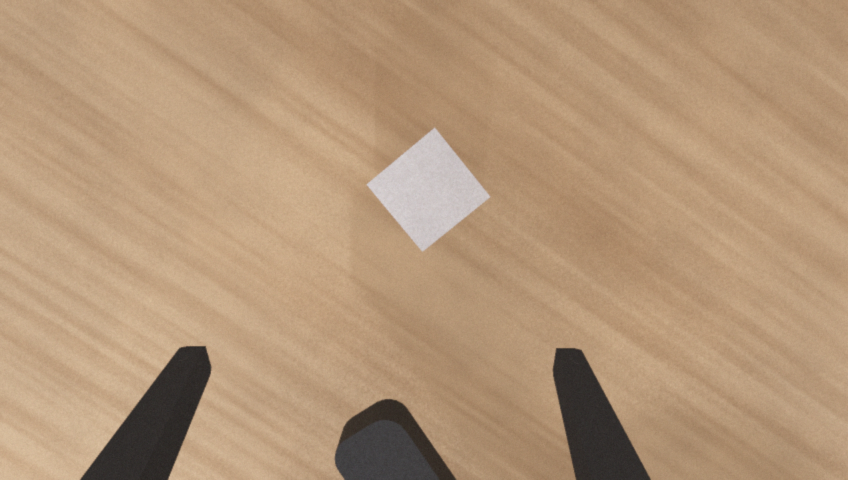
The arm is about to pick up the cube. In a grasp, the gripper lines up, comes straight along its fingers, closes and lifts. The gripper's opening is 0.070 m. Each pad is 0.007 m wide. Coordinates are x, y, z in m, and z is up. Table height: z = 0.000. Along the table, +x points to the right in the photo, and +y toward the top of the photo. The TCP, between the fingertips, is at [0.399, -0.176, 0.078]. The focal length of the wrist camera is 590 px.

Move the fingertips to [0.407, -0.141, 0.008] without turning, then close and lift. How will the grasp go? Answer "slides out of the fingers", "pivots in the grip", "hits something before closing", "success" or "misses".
success
